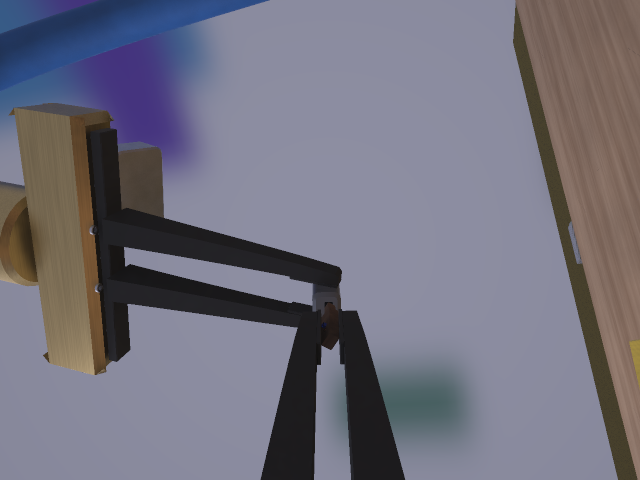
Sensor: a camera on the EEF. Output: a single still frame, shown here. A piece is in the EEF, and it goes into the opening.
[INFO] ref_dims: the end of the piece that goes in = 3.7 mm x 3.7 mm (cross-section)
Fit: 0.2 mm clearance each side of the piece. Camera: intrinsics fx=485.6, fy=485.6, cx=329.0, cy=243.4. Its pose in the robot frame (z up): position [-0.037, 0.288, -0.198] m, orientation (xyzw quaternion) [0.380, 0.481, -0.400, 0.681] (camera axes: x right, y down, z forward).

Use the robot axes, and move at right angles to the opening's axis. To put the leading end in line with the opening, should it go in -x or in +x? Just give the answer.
+x

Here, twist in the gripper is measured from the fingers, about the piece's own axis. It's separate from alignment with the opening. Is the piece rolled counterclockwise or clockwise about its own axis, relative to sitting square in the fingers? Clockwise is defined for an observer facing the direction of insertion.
clockwise

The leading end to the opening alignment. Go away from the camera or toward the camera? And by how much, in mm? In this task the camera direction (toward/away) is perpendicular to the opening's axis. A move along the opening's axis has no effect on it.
10.9 mm away

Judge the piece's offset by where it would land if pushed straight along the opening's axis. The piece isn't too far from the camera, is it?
No, it isn't.

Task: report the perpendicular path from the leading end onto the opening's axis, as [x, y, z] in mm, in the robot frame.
[10.6, 0.5, 2.2]

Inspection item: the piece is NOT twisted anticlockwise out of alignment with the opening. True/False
True

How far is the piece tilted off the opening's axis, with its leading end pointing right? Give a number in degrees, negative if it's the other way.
1

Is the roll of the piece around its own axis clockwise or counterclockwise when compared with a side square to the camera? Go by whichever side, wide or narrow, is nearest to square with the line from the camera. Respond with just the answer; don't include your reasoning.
clockwise

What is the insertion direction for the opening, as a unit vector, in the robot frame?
[0.00, -0.98, 0.21]

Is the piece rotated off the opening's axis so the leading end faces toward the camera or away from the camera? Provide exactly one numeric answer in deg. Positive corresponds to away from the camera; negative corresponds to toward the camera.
0
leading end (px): (329, 306)
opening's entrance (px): (328, 305)
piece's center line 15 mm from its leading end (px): (330, 324)
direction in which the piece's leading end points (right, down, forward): [-0.01, -0.36, 0.93]
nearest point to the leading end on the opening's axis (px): (330, 328)
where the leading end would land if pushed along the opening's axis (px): (328, 285)
